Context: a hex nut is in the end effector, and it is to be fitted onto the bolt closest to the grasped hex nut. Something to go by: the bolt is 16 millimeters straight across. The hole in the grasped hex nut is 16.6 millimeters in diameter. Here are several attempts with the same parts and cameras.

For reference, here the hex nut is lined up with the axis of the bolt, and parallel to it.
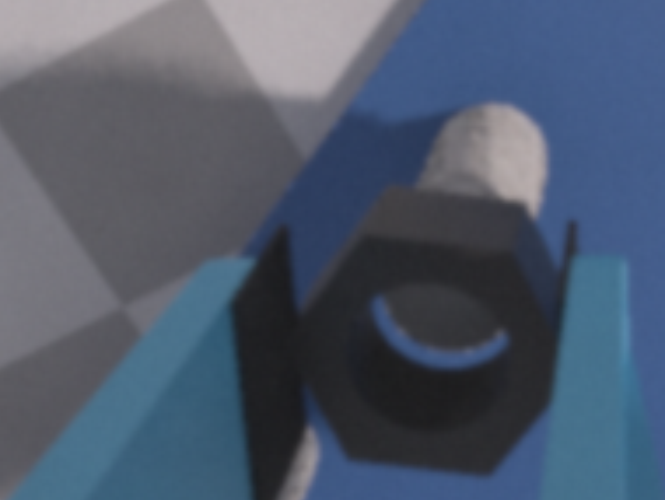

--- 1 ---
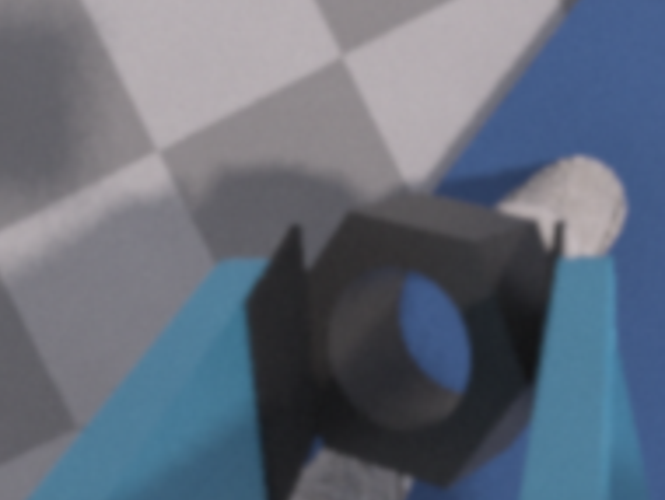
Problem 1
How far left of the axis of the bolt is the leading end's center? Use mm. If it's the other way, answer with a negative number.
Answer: 0
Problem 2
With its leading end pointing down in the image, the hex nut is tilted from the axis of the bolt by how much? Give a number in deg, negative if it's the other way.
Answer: 0
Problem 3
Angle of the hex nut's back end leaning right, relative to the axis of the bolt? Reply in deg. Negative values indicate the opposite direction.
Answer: -16
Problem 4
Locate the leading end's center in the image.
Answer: [465, 318]

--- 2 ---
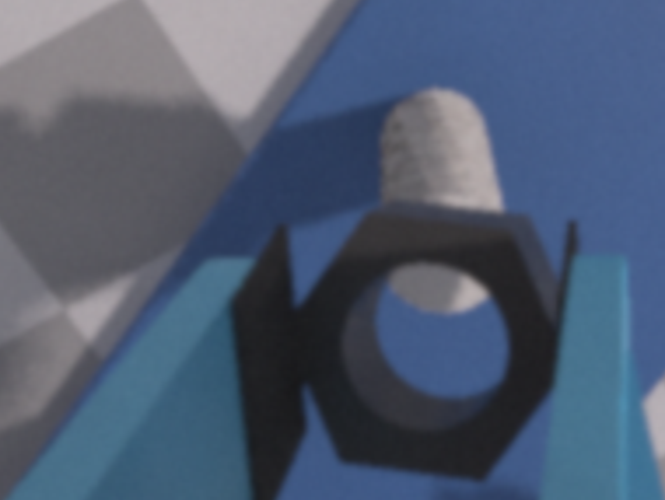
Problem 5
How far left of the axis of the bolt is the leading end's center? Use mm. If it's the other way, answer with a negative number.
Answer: 0
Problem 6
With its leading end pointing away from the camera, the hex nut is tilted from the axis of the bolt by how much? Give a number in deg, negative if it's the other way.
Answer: 17
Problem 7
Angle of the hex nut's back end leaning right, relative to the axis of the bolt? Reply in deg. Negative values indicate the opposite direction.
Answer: -12
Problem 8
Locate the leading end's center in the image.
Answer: [451, 322]

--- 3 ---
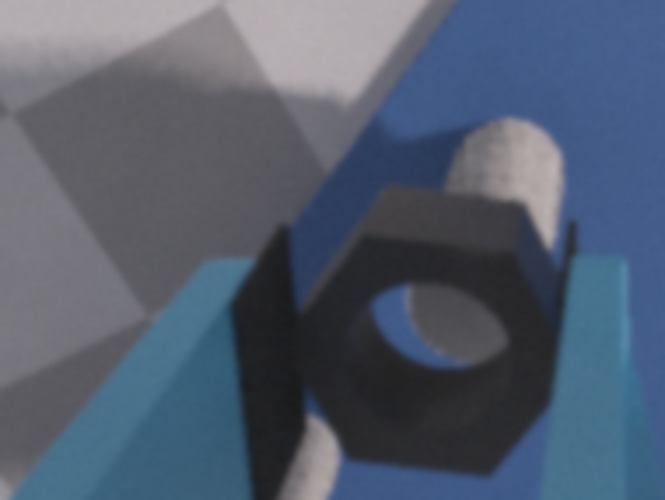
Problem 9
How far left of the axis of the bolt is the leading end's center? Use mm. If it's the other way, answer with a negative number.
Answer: 3
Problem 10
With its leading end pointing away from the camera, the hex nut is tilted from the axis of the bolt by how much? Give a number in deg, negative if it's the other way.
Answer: 0
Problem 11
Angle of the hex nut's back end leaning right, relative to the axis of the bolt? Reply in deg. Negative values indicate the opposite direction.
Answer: 0
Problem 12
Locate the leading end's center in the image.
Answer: [447, 299]
